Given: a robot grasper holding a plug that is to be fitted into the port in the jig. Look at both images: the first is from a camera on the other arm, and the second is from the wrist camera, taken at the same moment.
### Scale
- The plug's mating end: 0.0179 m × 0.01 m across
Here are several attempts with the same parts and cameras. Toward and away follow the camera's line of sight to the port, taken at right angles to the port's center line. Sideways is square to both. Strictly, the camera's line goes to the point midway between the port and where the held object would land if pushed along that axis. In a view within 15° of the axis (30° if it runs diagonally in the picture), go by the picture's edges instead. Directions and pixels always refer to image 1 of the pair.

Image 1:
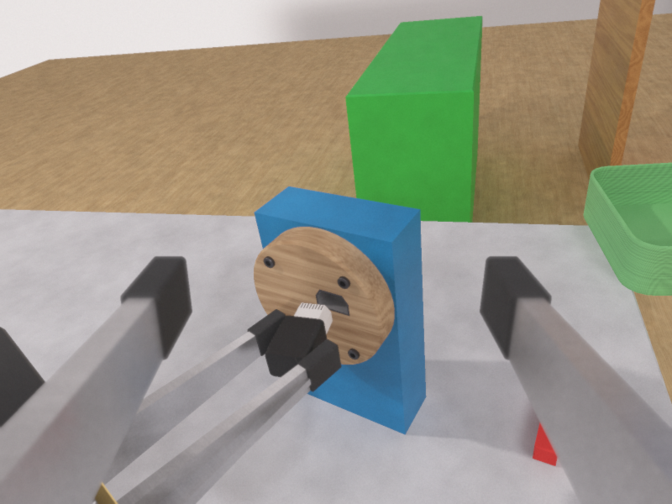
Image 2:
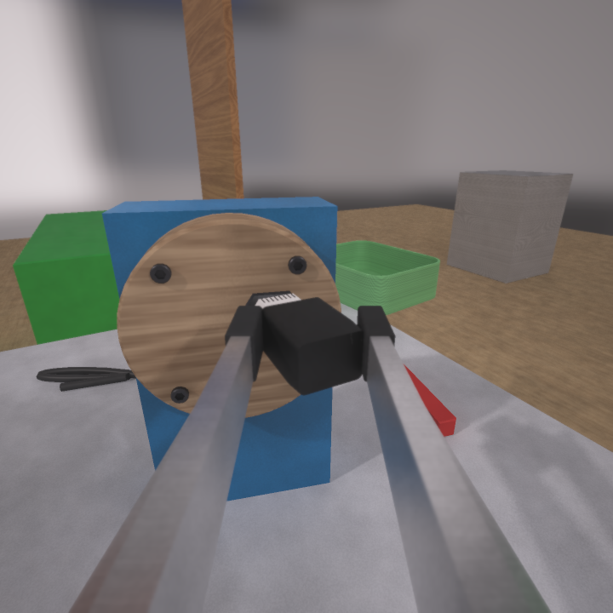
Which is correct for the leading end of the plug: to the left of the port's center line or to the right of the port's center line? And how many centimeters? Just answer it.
0.3 cm left
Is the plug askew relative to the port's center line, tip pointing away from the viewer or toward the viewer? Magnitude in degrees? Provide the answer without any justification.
9° away
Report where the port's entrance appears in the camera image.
(331, 301)
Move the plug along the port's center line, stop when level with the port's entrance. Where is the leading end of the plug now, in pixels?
(330, 293)
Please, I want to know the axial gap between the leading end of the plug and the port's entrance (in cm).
1.5

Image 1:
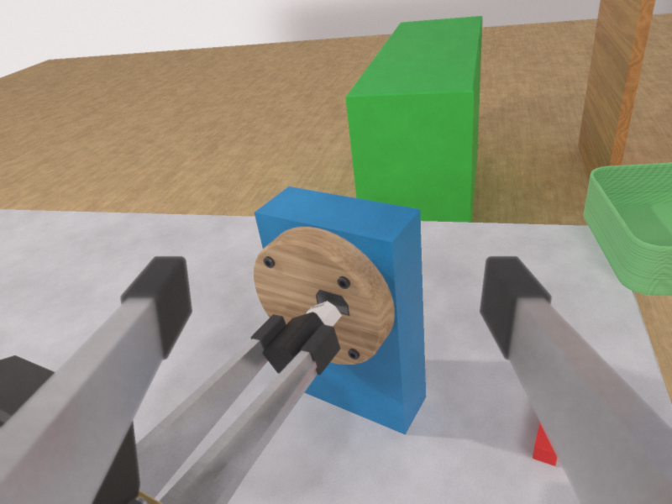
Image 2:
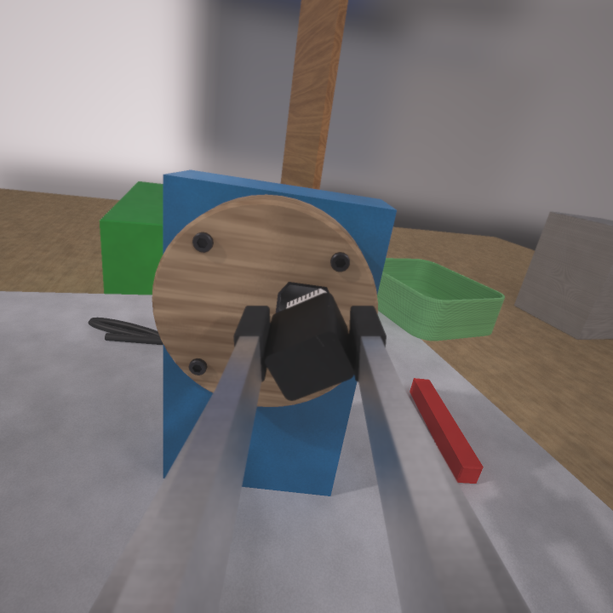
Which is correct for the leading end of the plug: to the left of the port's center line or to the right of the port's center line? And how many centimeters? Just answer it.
0.1 cm right
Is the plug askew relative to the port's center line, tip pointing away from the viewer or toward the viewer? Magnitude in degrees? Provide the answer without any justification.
0°
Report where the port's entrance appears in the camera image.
(331, 301)
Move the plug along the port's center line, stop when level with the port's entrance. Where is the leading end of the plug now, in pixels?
(334, 301)
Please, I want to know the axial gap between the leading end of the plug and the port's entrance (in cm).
0.9

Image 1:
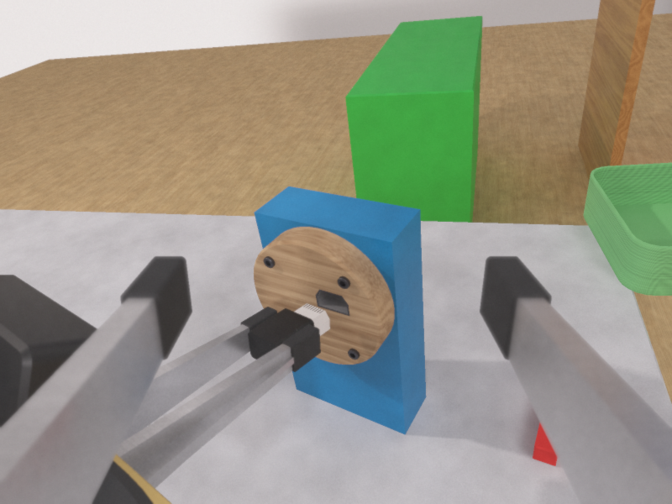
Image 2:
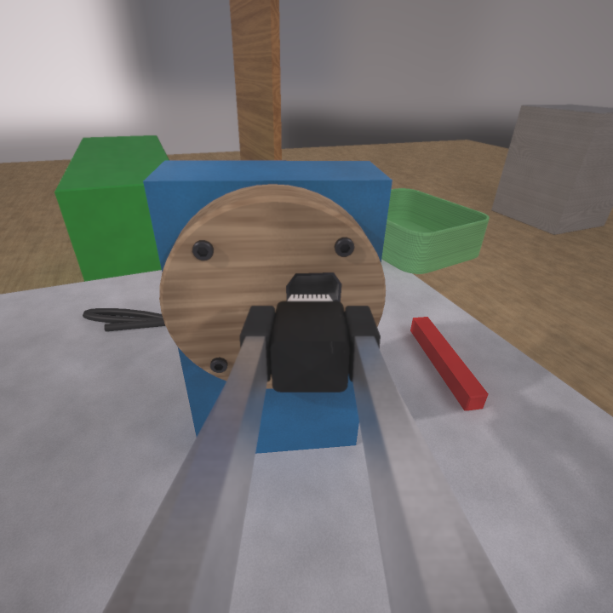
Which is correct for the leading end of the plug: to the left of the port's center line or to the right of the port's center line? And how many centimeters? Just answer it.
0.1 cm left
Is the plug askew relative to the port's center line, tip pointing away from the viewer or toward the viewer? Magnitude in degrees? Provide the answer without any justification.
4° away
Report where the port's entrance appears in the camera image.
(331, 301)
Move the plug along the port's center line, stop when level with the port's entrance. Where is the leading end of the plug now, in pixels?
(327, 302)
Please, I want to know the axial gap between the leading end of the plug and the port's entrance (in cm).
1.1

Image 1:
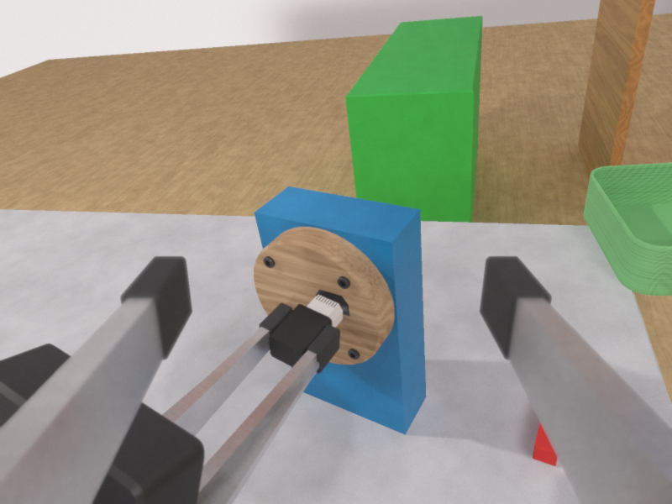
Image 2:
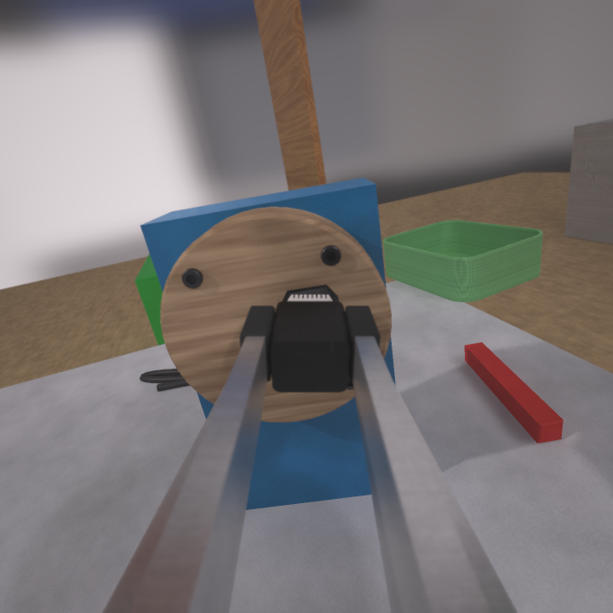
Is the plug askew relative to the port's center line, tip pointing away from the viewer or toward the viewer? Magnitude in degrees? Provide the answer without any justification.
0°
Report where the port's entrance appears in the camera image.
(331, 301)
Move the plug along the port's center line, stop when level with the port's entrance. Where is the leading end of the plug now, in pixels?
(332, 301)
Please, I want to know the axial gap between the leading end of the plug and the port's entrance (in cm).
0.4

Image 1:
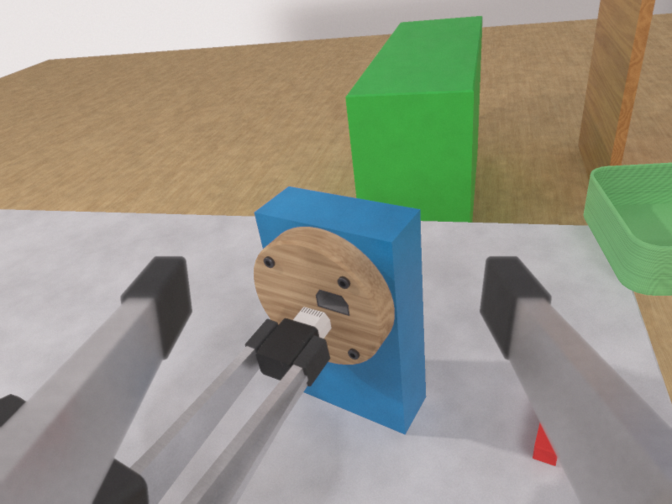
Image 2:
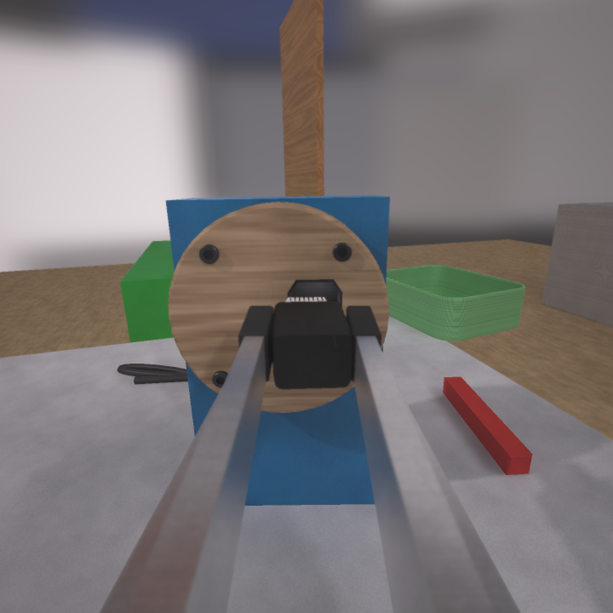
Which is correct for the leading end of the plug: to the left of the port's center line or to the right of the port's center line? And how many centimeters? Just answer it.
0.1 cm left
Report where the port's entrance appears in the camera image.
(331, 301)
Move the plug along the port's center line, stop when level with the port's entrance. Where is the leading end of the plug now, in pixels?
(327, 303)
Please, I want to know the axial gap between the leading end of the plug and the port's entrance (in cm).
1.2

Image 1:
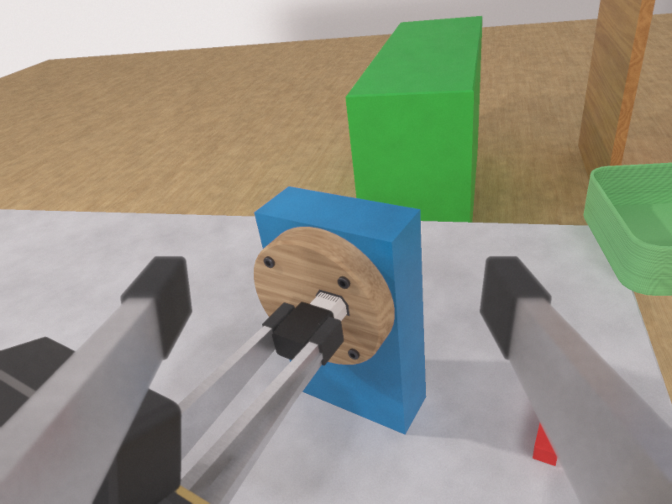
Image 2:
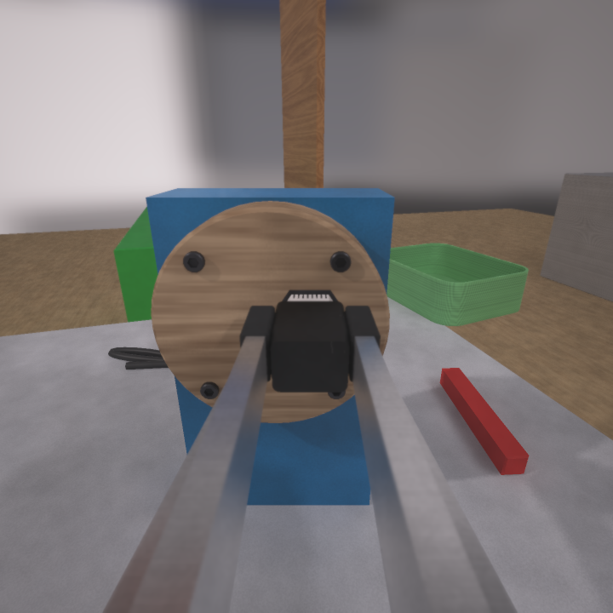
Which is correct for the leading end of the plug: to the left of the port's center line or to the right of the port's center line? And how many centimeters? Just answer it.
0.0 cm
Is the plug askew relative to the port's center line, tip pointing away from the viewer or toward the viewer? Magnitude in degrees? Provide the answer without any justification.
0°
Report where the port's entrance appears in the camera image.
(331, 301)
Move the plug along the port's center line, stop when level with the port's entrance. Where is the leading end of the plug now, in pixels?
(331, 301)
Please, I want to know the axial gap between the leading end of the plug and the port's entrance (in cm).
0.0
